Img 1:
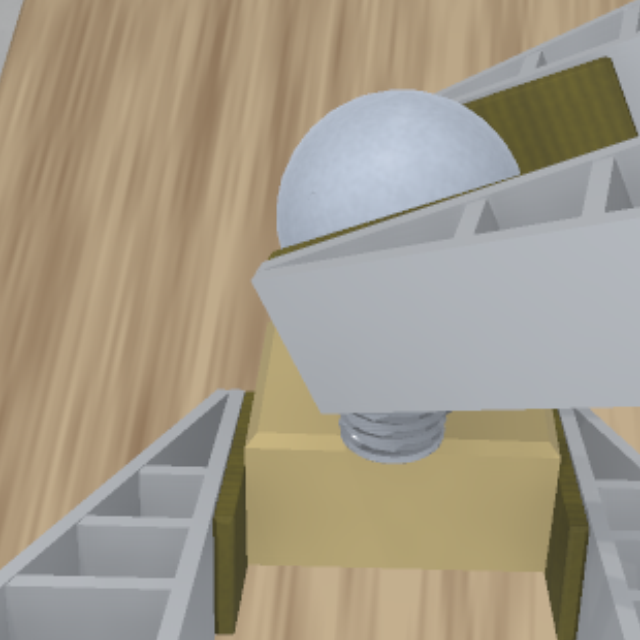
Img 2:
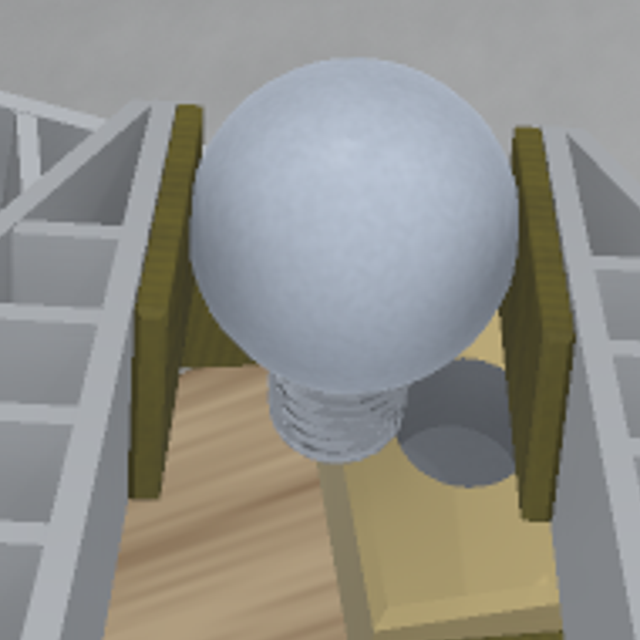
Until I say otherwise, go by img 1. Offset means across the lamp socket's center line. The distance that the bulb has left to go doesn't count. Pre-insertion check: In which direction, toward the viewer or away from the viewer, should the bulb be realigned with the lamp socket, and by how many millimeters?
Away from the viewer, 11.1 mm
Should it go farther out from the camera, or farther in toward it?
Farther out from the camera, 11.1 mm.
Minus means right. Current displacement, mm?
2.1 mm
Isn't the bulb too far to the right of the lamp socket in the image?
No
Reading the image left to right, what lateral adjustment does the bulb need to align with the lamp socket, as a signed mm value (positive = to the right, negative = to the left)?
+2.1 mm
